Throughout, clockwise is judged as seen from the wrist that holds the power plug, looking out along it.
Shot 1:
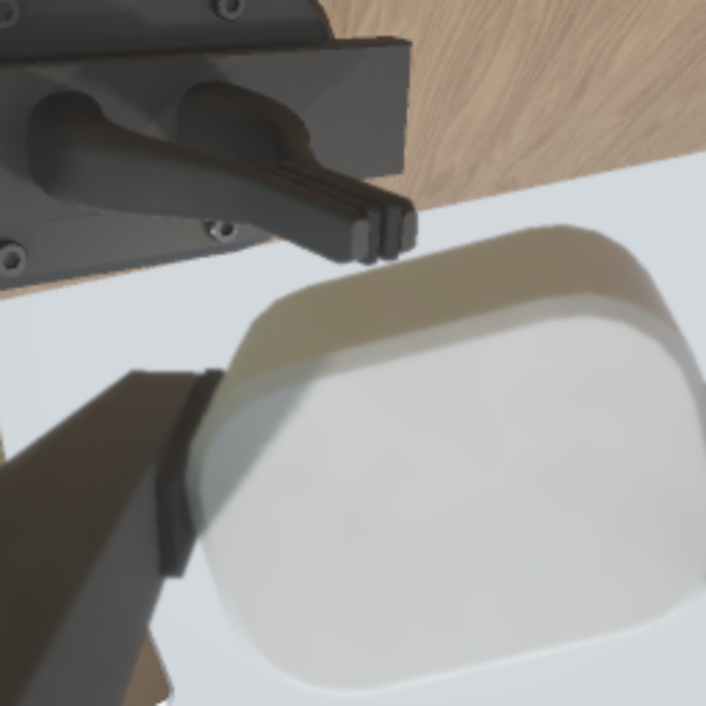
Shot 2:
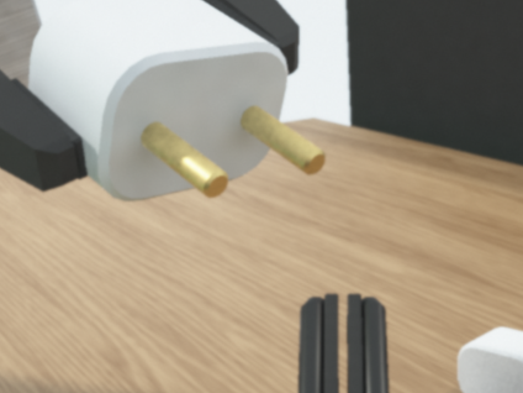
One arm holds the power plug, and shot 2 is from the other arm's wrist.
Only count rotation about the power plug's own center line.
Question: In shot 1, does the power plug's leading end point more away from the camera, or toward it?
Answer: away

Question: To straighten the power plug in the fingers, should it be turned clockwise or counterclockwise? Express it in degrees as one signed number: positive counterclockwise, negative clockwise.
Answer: -16
